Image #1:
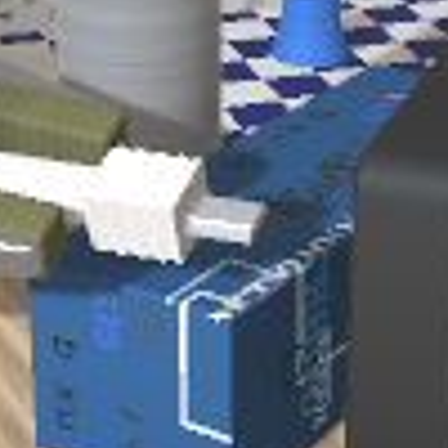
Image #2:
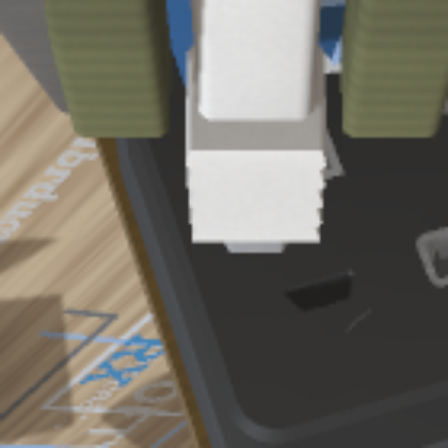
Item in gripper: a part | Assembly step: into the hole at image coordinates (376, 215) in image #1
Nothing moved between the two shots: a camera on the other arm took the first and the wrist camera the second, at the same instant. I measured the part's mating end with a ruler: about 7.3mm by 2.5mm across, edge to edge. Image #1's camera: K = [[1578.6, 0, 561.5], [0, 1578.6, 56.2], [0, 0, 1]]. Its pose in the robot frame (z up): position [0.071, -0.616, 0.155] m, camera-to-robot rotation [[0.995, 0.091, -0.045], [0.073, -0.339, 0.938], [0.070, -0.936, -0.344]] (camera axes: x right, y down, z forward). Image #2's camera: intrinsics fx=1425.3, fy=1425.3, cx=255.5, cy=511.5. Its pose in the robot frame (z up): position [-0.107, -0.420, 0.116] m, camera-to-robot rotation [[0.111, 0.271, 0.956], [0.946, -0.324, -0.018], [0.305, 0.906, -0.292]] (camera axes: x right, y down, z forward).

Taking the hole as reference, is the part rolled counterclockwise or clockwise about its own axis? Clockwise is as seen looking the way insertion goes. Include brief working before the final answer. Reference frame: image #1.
Across its tip, its midline runs from [249, 238] to [267, 204]
Matched to the hole, that would run from [249, 232] to [267, 211]
So it's rolled about 18° clockwise
Final answer: Clockwise
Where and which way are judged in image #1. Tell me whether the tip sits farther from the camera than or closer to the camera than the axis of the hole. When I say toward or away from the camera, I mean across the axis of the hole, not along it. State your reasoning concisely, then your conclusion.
Image #1: tip at [258, 221], hole at [376, 215]
Image #2: tip at [256, 242], hole at [322, 292]
Let g be the gap along the axis, d the offset away from image #1's camera, and s the offset downward in image #1
s ≈ 3.5 mm
In image #1 it looks 16.6 mm out along the axis: 0.97 g - 0.25 d = 16.6
In image #2 it looks 4.2 mm out along the axis: 0.45 g + 0.69 d + 0.56 s = 4.2
Solving: g = 15.4 mm, d = -6.8 mm
Final answer: Closer
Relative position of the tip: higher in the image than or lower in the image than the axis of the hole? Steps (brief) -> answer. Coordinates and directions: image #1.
Tip at [258, 221], hole at [376, 215]
Gap along the axis ≈ 15.4 mm
Pushed straight in, it lands at [361, 237]
Its miss has a component of 24.2 px down in the image
Scale that way ≈ 6.95 px/mm
Offset = 24.2 / 6.95 = 3.5 mm
Final answer: Lower
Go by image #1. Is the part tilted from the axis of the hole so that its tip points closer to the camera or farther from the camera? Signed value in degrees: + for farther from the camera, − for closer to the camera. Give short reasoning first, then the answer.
Tip at [258, 221]
30 mm back along its center line: [65, 191]
If it were straight, that would be at [65, 191]
The difference has a component of 0.1 px closer to the camera
At about 3.03 px/mm, that's 0.1 / 3.03 = 0.0 mm
Its back end leans asin(0.0 / 30) = 0° that way
Final answer: 0
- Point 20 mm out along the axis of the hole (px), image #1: [247, 195]
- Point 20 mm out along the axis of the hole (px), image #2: [331, 196]
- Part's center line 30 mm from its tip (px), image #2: [256, 54]
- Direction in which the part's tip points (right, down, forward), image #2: [0.00, 0.30, 0.95]
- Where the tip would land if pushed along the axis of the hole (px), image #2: [256, 311]
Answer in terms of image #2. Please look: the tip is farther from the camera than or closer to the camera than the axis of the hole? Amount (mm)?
Closer, 2.7 mm
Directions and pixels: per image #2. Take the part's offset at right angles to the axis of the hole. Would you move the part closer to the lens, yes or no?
No
